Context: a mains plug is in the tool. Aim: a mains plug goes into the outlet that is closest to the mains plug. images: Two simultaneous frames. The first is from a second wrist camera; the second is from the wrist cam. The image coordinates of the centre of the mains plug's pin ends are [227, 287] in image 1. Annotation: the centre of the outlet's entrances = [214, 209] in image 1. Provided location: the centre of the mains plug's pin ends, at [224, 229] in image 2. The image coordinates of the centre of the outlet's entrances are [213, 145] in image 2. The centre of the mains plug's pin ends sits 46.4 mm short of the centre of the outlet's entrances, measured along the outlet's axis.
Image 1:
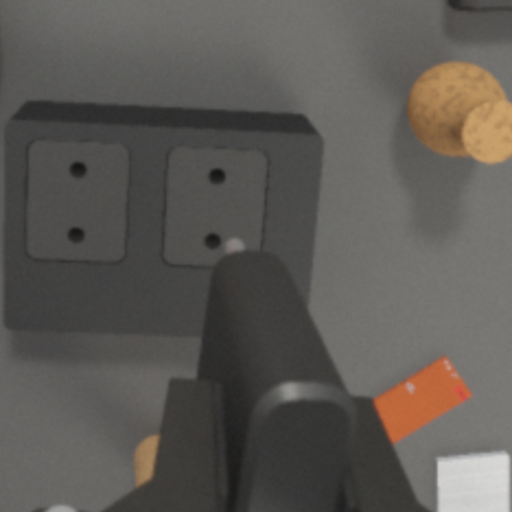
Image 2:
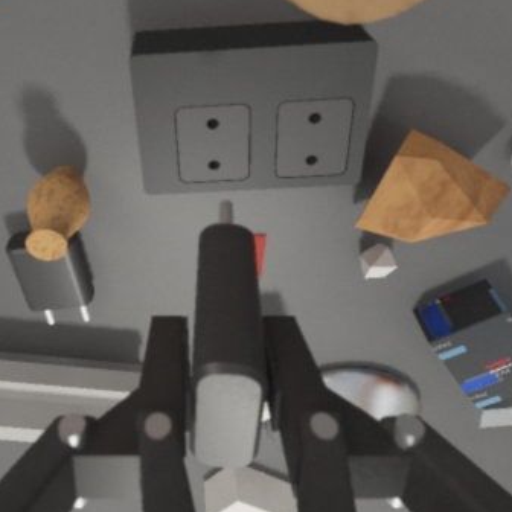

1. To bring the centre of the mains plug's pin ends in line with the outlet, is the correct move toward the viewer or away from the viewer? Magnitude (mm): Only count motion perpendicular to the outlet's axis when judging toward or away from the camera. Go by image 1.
0 mm
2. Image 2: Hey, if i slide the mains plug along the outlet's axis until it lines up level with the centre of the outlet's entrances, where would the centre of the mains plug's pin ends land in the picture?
[213, 145]
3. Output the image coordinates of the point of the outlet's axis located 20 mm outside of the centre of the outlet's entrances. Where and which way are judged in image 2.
[217, 176]
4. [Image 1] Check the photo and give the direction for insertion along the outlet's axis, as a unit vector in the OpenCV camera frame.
[-0.02, -0.20, 0.98]
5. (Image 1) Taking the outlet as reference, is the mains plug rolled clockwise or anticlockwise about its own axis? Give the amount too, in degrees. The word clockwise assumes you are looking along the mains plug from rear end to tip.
4° clockwise
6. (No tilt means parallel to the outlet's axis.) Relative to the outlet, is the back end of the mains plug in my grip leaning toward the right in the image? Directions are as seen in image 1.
Yes
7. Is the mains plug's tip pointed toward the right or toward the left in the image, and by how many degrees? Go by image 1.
Toward the left, 4°
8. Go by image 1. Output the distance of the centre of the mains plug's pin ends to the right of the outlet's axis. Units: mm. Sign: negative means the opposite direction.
0
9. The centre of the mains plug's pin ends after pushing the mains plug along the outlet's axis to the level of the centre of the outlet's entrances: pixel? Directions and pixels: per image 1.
[214, 208]
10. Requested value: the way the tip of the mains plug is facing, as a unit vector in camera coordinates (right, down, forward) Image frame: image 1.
[-0.11, -0.23, 0.97]
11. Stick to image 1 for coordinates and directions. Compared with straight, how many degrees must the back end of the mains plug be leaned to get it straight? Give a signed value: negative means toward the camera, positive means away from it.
-3°
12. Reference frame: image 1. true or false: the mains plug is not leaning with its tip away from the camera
true
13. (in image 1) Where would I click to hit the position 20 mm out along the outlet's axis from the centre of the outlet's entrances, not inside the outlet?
[219, 238]
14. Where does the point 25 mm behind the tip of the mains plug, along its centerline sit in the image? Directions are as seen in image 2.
[224, 294]
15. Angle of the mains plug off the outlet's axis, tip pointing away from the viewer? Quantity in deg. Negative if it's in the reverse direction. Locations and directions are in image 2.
2
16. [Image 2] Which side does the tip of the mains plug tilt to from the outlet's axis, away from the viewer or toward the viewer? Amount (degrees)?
2° away
